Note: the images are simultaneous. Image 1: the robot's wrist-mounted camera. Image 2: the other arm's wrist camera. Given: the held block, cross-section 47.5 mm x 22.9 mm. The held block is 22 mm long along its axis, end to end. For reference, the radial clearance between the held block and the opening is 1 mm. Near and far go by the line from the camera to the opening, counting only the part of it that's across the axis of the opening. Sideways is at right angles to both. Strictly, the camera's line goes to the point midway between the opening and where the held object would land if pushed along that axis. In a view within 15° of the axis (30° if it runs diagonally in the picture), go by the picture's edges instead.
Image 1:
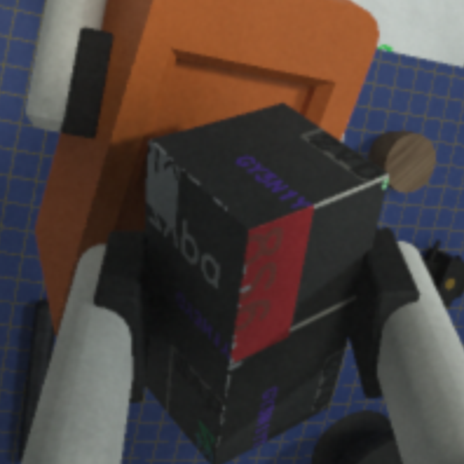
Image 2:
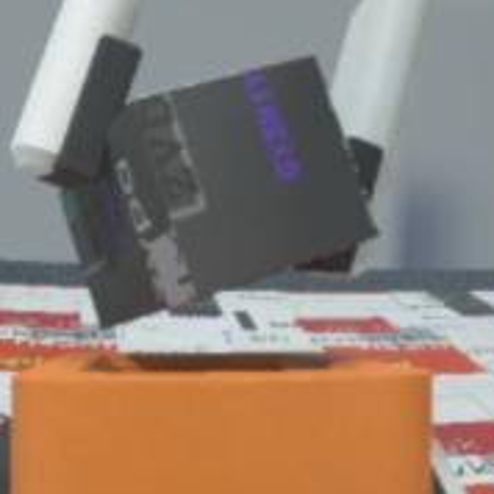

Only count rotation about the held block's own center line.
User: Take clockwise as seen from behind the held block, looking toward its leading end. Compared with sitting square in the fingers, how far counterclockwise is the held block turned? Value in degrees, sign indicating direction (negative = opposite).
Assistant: -5
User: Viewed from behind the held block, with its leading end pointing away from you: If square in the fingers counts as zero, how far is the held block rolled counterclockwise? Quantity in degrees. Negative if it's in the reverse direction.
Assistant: -5
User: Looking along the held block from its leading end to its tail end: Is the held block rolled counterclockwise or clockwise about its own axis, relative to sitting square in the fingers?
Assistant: counterclockwise
